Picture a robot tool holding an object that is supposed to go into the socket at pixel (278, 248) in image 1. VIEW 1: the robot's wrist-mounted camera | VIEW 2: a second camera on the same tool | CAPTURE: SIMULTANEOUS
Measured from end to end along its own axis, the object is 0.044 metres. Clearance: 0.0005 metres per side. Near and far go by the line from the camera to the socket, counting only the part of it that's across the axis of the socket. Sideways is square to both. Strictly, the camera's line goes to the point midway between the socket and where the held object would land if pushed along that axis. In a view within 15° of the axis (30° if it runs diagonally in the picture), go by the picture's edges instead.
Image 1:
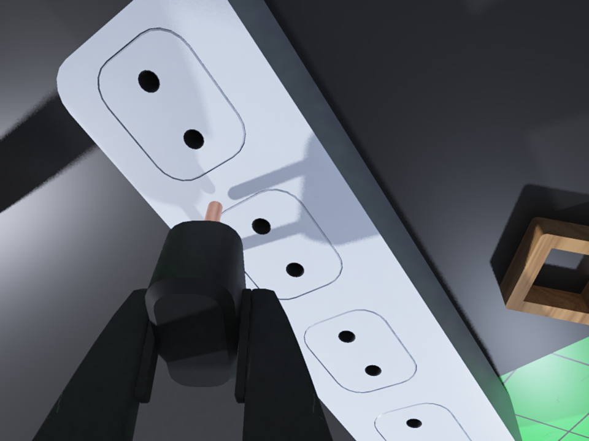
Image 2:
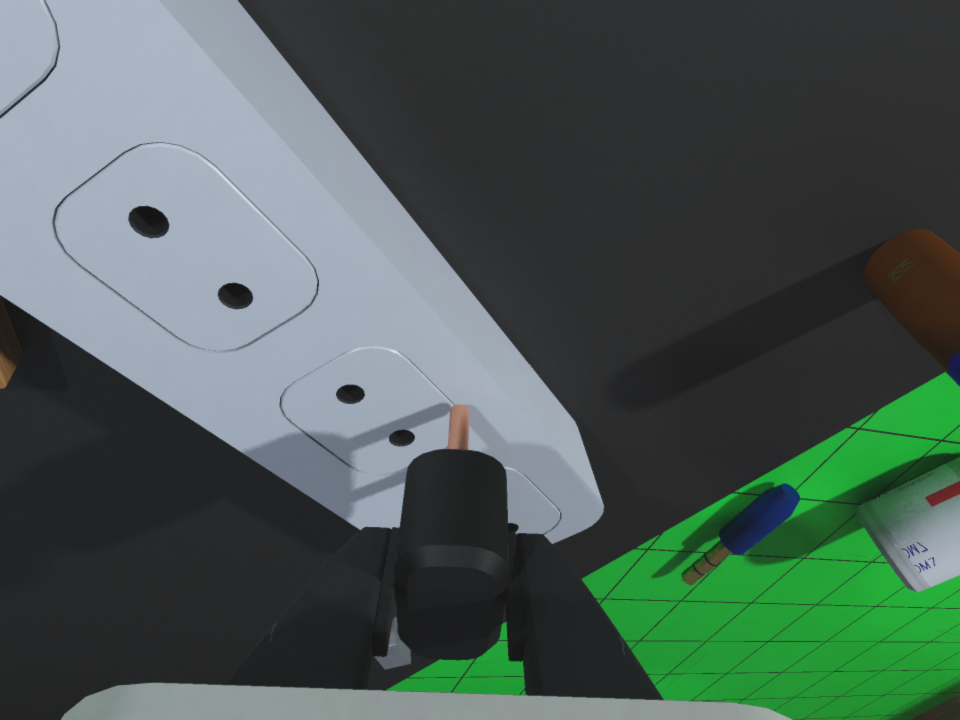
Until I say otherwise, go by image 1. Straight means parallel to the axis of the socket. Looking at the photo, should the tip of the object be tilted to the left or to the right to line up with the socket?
To the right.
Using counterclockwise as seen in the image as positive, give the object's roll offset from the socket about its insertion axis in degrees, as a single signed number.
-34
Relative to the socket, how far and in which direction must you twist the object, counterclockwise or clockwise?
Twist it 34° counterclockwise.
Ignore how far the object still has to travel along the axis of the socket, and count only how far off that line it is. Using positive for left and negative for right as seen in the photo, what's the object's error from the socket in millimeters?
+19.4 mm
